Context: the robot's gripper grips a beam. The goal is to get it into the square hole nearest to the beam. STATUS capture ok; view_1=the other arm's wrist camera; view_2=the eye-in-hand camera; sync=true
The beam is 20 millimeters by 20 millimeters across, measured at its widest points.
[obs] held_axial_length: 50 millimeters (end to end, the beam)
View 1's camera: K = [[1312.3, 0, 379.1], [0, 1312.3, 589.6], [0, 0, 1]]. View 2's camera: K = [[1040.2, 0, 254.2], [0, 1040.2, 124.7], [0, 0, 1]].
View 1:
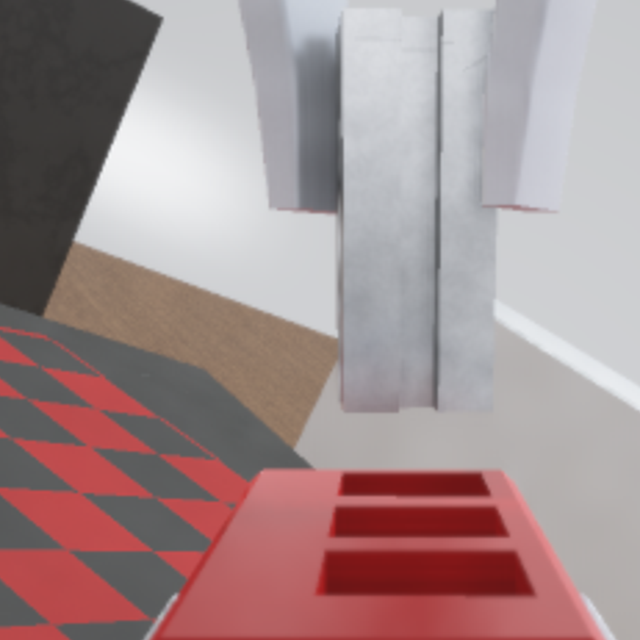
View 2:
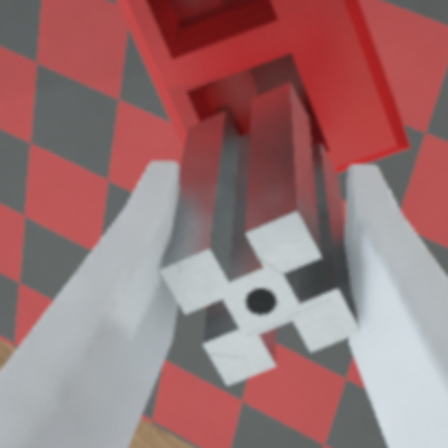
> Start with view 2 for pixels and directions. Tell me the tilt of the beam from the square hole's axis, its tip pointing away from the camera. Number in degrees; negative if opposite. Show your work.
If it were straight, the beam would be seen about 23° from end-on
It's seen about 23° from end-on
Its back end leans 23 - 23 = 0°
Answer: 0

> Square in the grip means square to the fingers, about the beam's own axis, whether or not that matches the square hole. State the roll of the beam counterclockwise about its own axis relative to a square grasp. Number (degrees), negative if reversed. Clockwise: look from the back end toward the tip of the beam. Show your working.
Across its tip, its midline runs from (213, 175) to (314, 130)
Square in the fingers, that would run from (207, 151) to (319, 153)
So it's rolled about 27° counterclockwise
Answer: +27

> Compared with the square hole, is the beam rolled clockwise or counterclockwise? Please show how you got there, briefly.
Across its tip, its midline runs from (213, 175) to (314, 130)
Matched to the square hole, that would run from (211, 171) to (316, 134)
So it's rolled about 5° counterclockwise
Answer: Counterclockwise

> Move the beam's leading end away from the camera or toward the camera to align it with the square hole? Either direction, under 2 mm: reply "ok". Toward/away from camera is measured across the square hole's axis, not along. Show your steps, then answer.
View 2: tip at (263, 152), square hole at (258, 121)
View 1: tip at (411, 404), square hole at (413, 484)
Let g be the gap along the axis, d the offset away from view 2's camera, and s the offset to the right in view 2
s ≈ 1.0 mm
In view 2 it looks 5.5 mm out along the axis: 0.37 g + 0.93 d - 0.01 s = 5.5
In view 1 it looks 11.2 mm out along the axis: 0.99 g + 0.15 d + 0.06 s = 11.2
Solving: g = 11.0 mm, d = 1.5 mm
Answer: ok

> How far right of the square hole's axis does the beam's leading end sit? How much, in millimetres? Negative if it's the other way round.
+1.0

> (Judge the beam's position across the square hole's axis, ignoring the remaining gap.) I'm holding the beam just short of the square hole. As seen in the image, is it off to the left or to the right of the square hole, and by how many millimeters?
To the right, 1.0 mm
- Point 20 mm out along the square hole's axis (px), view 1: (414, 341)
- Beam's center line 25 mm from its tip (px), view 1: (412, 221)
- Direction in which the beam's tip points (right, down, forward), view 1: [0.00, 0.97, 0.24]
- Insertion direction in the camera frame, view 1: [0.00, 0.97, 0.24]
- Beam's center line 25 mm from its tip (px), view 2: (262, 216)
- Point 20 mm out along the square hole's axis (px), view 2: (257, 164)
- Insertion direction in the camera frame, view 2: [0.01, -0.37, 0.93]
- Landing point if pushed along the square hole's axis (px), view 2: (263, 129)
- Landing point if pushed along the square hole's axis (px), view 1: (410, 482)

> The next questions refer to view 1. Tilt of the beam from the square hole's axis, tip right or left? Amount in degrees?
0°
